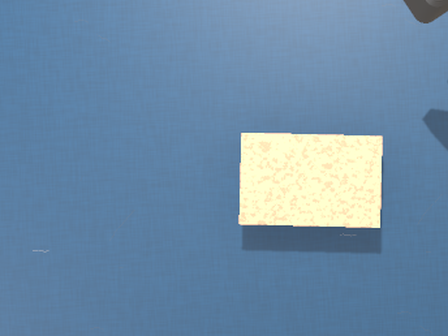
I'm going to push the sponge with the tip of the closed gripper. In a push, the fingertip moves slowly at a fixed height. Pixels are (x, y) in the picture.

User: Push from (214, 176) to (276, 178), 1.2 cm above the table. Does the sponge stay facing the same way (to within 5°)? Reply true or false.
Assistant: true
